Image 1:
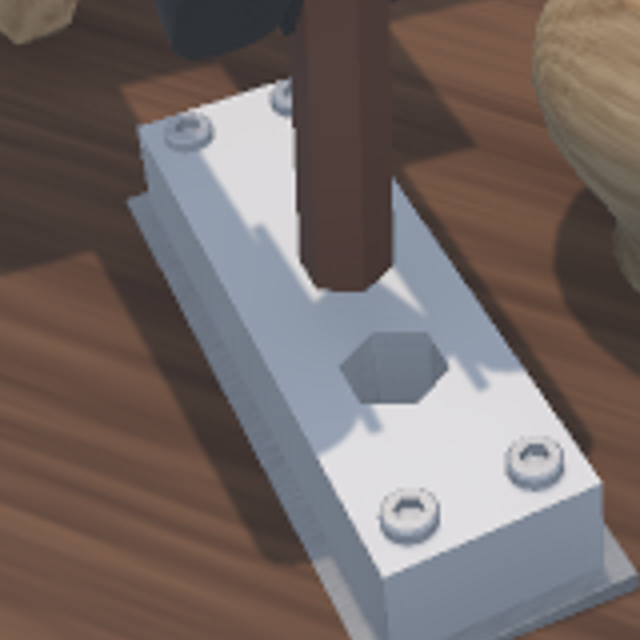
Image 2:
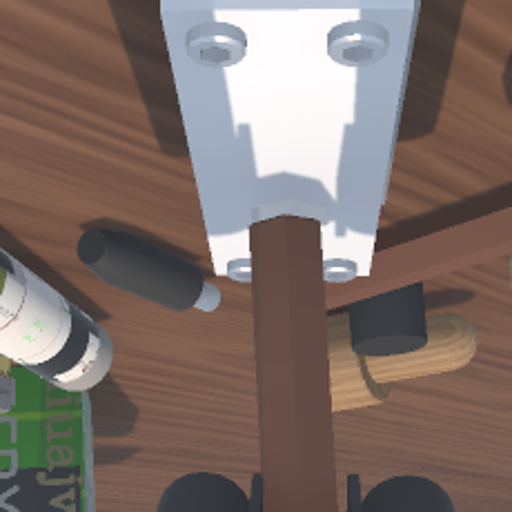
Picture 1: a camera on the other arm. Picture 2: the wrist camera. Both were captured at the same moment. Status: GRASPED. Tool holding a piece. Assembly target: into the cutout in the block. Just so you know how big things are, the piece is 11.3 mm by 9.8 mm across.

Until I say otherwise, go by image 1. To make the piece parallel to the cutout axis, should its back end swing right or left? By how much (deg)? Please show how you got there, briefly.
Tip at x=346, y=267
30 mm back along its center line: x=340, y=62
If it were straight, that would be at x=323, y=69
The difference has a component of 17.3 px right
At about 9.03 px/mm, that's 17.3 / 9.03 = 1.9 mm
Its back end leans asin(1.9 / 30) = 4° that way, so its tip points left
Final answer: 4 degrees left
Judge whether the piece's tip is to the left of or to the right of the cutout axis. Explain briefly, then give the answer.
Tip at x=346, y=267, cutout at x=394, y=367
Gap along the axis ≈ 6.3 mm
Pushed straight in, it lands at x=351, y=305
Its miss has a component of 36.4 px left
Scale that way ≈ 8.46 px/mm
Offset = 36.4 / 8.46 = 4.3 mm
Final answer: left
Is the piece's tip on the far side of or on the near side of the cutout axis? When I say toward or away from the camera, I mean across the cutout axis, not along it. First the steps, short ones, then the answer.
Image 1: tip at x=346, y=267, cutout at x=394, y=367
Image 2: tip at x=284, y=228, cutout at x=290, y=216
Let g be the gap along the axis, d the offset away from image 1's camera, and s the offset to the right in image 1
s ≈ -4.3 mm
In image 1 it looks 12.4 mm out along the axis: 0.7 g + 0.72 d + 0.01 s = 12.4
In image 2 it looks 1.5 mm out along the axis: 0.93 g - 0.34 d + 0.11 s = 1.5
Solving: g = 6.2 mm, d = 11.2 mm
Final answer: far side
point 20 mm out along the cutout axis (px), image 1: x=381, y=241
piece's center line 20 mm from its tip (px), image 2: x=292, y=367
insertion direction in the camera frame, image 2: [0.03, -0.99, 0.15]
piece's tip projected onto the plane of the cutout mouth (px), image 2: x=285, y=184
